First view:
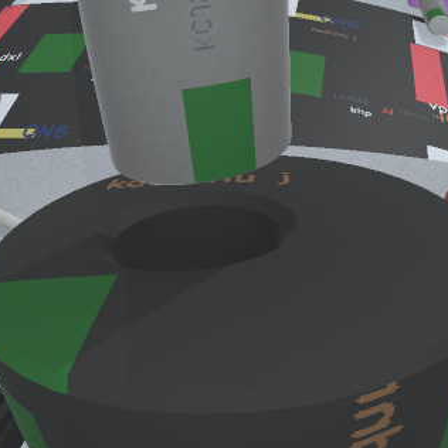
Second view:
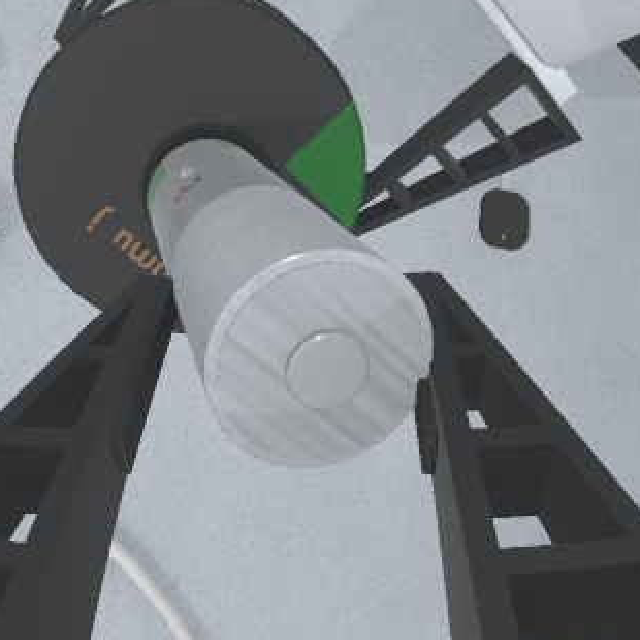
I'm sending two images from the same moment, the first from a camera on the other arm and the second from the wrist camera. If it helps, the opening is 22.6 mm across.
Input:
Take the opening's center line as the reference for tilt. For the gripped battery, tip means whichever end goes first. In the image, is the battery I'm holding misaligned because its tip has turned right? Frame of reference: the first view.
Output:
Yes
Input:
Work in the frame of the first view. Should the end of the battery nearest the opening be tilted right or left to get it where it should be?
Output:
left
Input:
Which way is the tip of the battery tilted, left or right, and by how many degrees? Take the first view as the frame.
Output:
Right, 3 degrees
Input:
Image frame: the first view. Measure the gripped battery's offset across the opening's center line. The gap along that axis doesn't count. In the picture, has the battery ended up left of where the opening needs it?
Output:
No
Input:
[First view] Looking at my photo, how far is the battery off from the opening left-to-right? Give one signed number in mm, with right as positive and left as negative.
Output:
+1.4 mm
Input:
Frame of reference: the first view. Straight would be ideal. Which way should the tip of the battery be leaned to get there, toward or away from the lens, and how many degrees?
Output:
Toward the lens, 10°
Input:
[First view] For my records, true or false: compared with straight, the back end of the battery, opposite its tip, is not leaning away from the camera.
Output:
True
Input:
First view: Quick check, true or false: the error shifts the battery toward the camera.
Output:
True
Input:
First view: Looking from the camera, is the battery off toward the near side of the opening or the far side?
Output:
Near side
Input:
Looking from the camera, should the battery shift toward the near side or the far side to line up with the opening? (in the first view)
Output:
Far side
